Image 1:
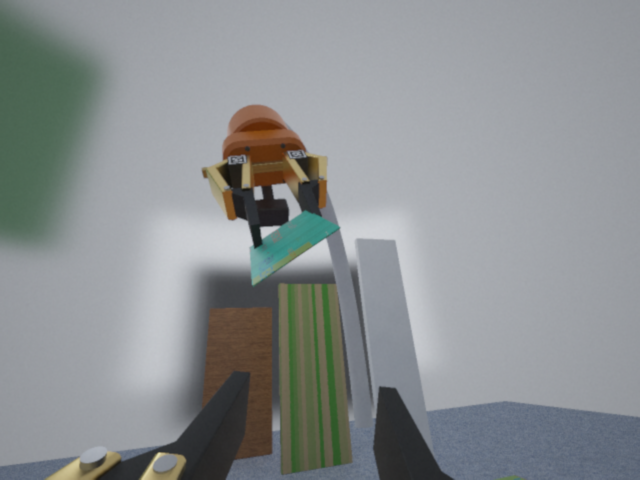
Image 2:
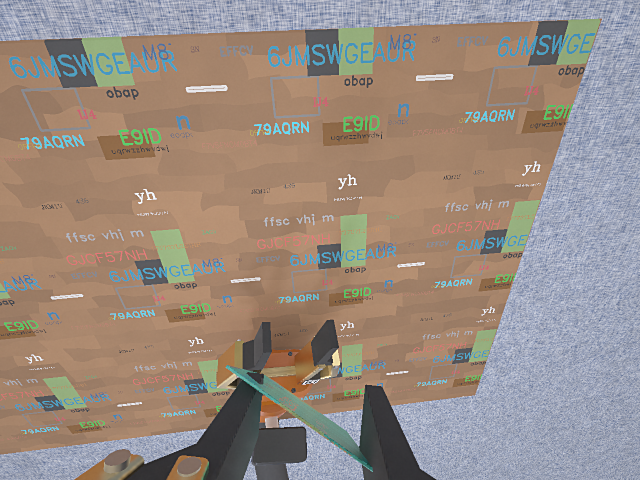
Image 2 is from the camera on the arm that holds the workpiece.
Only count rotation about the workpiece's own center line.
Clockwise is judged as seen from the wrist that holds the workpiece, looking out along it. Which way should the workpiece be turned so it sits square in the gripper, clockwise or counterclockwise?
Counterclockwise

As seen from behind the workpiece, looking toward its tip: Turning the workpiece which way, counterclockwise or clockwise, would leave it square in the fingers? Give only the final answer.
Counterclockwise

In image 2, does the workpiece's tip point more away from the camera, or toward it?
Away

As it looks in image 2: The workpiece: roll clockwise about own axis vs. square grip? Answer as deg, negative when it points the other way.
25.4

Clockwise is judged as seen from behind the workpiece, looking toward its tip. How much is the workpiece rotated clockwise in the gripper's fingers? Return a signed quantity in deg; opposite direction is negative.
25.4
